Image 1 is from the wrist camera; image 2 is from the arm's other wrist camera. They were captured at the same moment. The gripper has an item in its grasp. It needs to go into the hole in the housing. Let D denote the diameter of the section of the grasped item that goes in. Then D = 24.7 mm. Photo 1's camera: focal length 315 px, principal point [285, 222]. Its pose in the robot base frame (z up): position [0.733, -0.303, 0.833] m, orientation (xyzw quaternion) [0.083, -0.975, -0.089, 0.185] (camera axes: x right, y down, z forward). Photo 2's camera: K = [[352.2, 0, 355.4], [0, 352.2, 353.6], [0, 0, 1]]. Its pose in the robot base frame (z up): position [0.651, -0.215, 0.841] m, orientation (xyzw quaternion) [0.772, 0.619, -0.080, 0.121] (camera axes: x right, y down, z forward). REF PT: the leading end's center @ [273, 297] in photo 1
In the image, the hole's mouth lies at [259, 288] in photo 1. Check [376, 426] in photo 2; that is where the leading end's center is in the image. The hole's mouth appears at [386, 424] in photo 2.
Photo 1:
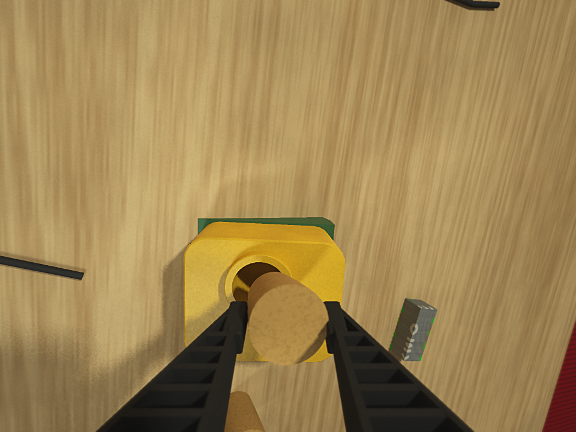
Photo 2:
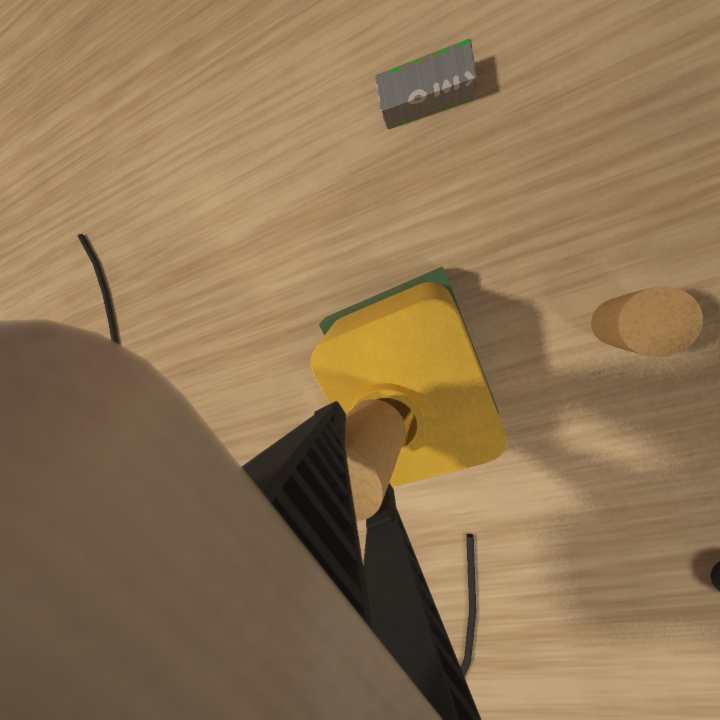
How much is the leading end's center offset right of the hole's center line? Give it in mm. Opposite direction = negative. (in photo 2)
-4
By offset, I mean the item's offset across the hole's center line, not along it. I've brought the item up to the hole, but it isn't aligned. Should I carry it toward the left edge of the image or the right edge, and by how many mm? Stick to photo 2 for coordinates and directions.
The right edge, 4 mm
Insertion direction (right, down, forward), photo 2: [0.15, -0.36, 0.92]
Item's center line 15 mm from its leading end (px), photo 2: [363, 447]
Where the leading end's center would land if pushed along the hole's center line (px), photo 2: [379, 412]
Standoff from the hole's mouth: 10 mm
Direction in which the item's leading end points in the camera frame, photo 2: [0.37, -0.31, 0.88]
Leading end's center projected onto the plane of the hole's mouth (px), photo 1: [273, 288]
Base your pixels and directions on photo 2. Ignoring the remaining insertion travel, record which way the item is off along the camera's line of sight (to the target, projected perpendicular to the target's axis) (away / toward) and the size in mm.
Toward, 5 mm
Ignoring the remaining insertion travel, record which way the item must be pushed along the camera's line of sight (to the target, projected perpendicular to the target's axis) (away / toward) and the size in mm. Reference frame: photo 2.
Away, 5 mm
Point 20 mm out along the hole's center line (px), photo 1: [257, 308]
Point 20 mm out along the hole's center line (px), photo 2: [382, 455]
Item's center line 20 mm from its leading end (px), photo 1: [281, 311]
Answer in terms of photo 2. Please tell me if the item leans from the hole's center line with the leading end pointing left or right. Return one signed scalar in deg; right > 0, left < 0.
+13
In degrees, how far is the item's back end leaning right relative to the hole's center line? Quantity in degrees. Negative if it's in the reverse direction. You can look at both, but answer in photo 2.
-13
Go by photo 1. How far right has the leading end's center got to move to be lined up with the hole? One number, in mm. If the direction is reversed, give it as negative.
-7
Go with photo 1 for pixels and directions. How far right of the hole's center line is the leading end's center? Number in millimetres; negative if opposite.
+7
